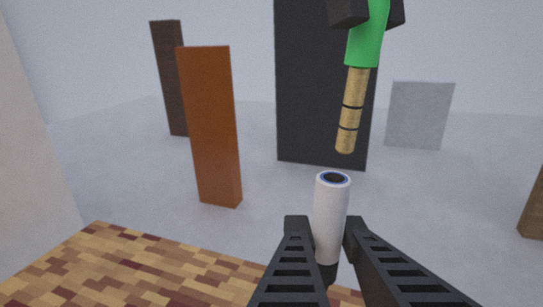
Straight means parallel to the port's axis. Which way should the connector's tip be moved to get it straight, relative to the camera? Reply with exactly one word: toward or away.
toward

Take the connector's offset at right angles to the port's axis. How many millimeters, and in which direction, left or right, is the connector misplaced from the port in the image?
2.0 mm, right

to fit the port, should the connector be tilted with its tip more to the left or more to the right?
right

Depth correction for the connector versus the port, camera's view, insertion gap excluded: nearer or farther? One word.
nearer

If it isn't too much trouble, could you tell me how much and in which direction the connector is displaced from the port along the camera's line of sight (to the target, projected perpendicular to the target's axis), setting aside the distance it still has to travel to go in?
15.5 mm away from the camera
